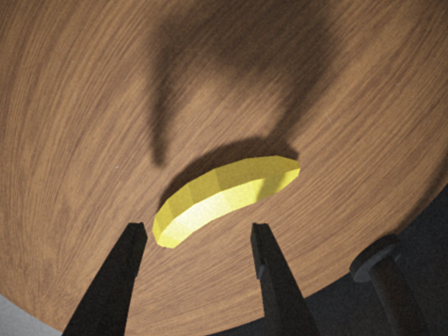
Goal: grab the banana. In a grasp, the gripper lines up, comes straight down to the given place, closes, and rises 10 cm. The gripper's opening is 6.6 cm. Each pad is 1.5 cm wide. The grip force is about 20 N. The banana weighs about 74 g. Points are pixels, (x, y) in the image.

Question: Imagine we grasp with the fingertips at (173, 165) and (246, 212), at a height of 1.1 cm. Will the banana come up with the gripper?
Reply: Yes.
